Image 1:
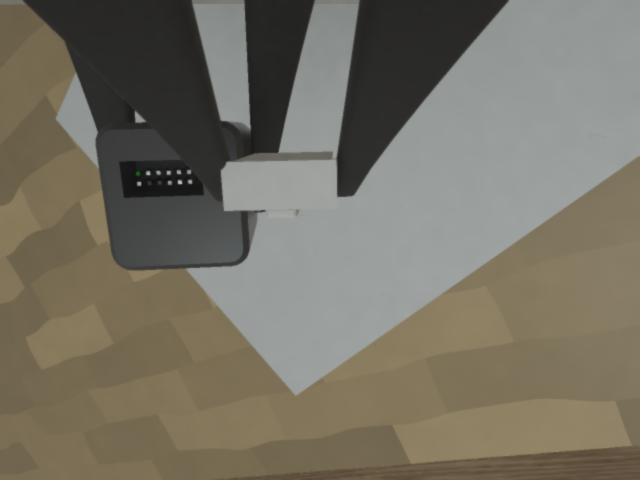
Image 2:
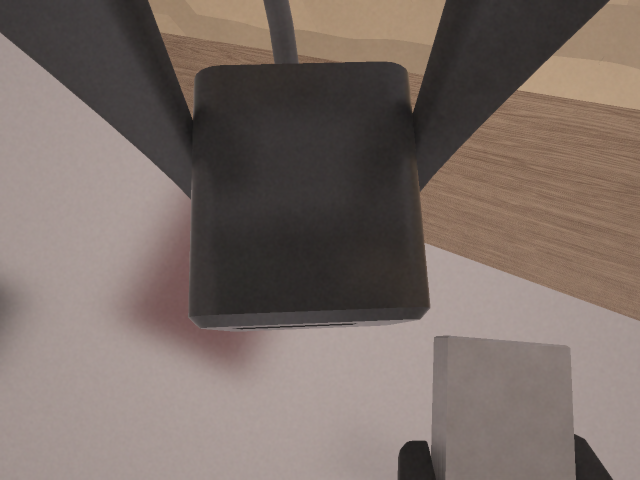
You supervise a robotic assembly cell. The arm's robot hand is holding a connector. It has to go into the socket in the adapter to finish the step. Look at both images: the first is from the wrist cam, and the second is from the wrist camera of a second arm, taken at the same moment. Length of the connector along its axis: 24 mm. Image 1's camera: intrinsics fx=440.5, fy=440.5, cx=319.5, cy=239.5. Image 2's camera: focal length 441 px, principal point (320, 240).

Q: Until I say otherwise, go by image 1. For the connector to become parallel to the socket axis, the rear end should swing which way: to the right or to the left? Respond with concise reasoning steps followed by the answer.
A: Tip at (294, 169)
20 mm back along its center line: (282, 182)
If it were straight, that would be at (298, 181)
The difference has a component of 16.0 px to the left
At about 6.63 px/mm, that's 16.0 / 6.63 = 2.4 mm
Its rear end leans asin(2.4 / 20) = 7° that way, so its tip points to the right
So: right
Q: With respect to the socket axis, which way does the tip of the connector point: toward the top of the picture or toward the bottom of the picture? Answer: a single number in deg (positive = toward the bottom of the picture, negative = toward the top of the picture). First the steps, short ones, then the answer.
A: Tip at (294, 169)
20 mm back along its center line: (282, 182)
If it were straight, that would be at (298, 181)
The difference has a component of 0.6 px toward the bottom of the picture
At about 6.63 px/mm, that's 0.6 / 6.63 = 0.1 mm
Its rear end leans asin(0.1 / 20) = 0° that way
So: 0
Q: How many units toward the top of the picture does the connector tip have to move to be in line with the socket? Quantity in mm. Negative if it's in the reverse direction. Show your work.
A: Tip at (294, 169), socket at (162, 178)
Gap along the axis ≈ 2.8 mm
Pushed straight in, it lands at (294, 167)
Its miss has a component of 9.6 px toward the top of the picture
Scale that way ≈ 5.06 px/mm
Offset = 9.6 / 5.06 = 1.9 mm
So: -1.9
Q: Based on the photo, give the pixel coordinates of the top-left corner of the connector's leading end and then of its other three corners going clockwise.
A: (255, 153), (333, 151), (333, 185), (257, 186)
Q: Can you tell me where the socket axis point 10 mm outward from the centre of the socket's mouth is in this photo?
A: (147, 185)
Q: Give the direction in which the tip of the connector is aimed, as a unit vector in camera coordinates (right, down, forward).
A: [0.04, -0.25, 0.97]
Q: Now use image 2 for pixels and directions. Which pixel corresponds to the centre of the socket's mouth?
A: (296, 326)
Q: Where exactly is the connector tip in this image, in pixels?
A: (498, 340)
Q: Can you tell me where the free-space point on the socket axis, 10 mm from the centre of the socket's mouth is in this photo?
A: (298, 406)
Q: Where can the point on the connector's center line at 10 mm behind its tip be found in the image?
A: (498, 422)
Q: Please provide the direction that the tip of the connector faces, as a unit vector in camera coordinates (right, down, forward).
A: [0.08, -0.97, 0.22]
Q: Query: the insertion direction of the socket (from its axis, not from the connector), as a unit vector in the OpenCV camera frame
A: [-0.04, -0.98, 0.22]
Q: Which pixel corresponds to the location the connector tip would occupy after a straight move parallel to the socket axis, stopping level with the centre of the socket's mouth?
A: (495, 318)
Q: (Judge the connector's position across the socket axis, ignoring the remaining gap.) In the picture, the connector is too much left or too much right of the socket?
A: Too much right
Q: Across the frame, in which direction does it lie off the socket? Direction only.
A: right
